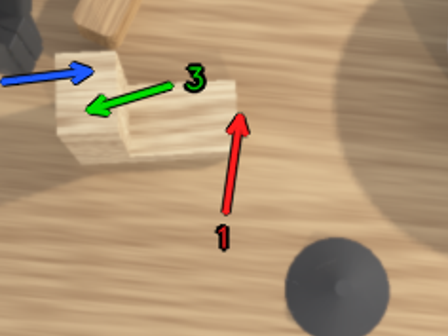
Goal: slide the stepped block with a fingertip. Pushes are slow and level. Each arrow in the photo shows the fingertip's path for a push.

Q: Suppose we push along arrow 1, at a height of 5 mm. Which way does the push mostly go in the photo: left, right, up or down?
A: up

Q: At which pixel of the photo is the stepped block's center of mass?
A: [124, 115]

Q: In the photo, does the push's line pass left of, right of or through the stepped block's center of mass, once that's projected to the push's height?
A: Right of it

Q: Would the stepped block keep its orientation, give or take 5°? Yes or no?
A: No
